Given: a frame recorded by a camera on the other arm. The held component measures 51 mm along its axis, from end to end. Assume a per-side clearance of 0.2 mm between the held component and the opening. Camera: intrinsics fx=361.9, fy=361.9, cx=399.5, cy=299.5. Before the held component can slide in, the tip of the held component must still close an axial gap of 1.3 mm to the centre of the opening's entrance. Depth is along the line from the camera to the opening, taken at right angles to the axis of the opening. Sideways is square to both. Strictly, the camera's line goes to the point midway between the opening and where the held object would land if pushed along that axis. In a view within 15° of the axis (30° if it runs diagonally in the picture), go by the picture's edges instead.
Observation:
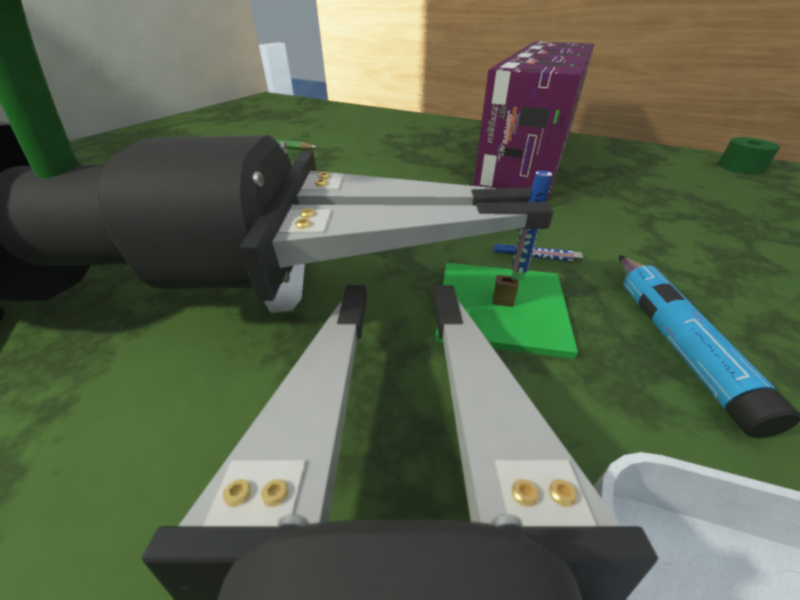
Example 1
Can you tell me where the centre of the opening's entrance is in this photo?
(507, 279)
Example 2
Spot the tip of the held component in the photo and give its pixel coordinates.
(517, 277)
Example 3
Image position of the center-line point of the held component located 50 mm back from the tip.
(543, 176)
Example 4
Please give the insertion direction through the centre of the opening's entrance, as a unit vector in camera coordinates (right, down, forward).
[0.01, 0.76, 0.65]
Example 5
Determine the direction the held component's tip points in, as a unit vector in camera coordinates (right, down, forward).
[0.01, 0.75, 0.66]
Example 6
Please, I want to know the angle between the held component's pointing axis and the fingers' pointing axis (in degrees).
91 degrees
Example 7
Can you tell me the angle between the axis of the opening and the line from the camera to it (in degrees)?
55 degrees
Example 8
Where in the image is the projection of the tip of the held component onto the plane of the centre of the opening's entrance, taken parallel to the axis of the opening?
(516, 280)
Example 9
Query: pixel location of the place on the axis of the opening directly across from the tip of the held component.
(508, 277)
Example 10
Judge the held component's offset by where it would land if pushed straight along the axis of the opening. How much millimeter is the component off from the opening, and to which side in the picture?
4 mm to the right
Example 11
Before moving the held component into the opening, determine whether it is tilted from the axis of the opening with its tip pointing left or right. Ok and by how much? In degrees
0 degrees
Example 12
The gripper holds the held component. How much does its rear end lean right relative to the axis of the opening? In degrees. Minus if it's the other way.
0
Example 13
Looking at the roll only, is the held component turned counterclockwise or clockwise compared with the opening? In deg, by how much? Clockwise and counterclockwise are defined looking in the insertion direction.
Hard to tell from this view: somewhere between 10 degrees clockwise and 23 degrees counterclockwise. I'd look again from closer, or from another side.
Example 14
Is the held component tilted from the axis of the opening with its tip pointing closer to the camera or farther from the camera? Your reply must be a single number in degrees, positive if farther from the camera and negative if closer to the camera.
1
